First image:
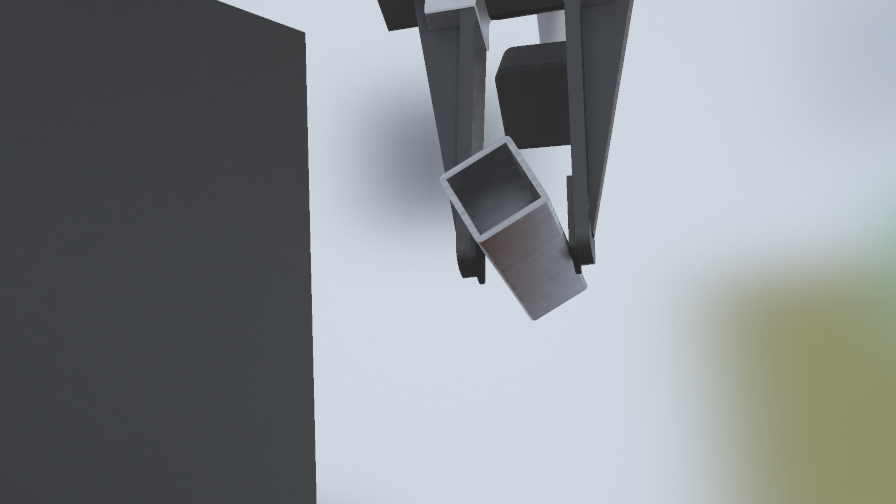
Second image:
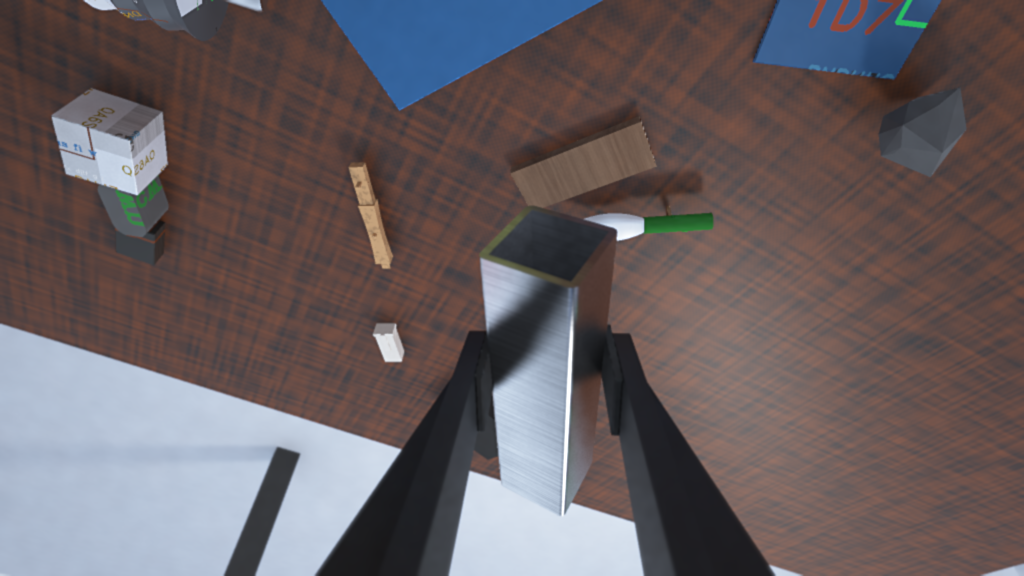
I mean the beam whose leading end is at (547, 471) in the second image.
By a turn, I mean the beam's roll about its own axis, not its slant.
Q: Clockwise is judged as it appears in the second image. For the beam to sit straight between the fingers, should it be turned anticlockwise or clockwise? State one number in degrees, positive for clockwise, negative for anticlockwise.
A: -27
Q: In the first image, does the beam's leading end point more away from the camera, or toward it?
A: toward
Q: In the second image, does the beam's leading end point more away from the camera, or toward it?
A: away
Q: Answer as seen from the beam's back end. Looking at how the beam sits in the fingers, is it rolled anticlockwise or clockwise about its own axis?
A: clockwise
